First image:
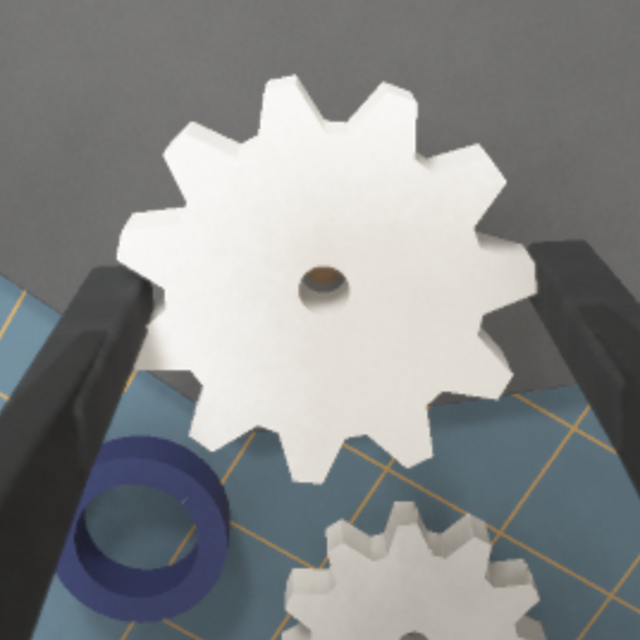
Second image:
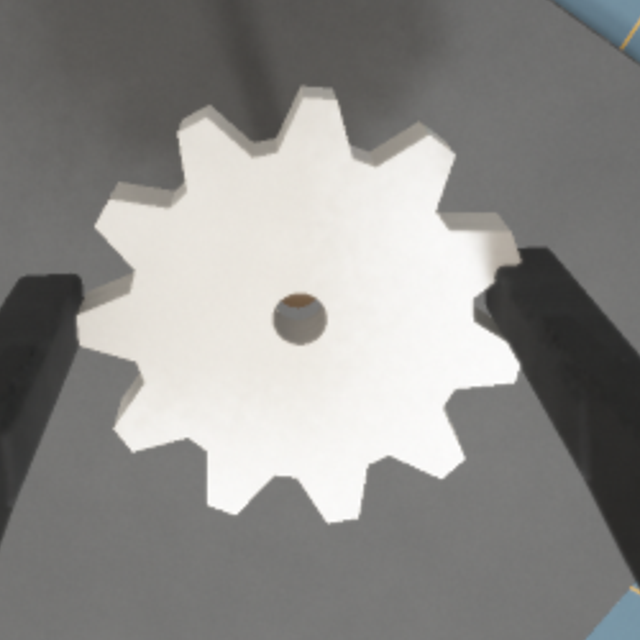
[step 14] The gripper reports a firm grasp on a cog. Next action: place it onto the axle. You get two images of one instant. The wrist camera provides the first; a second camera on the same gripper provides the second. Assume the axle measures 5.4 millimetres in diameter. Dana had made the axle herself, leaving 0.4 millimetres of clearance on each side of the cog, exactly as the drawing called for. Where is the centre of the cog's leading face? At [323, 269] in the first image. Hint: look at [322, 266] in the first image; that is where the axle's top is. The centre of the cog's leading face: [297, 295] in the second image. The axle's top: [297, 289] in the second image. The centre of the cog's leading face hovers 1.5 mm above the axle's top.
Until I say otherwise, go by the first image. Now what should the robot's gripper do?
It's lined up and straight, so push it straight on.

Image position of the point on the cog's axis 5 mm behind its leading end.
[323, 282]

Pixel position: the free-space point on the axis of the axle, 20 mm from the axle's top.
[324, 326]

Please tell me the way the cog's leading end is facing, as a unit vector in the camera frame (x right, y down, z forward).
[0.03, -0.18, 0.98]

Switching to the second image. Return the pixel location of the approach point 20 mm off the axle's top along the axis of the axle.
[304, 355]

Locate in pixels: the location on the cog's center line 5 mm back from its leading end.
[299, 310]

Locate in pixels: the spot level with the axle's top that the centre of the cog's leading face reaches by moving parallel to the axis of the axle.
[297, 290]

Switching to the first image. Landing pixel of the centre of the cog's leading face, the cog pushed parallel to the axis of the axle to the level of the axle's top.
[323, 265]
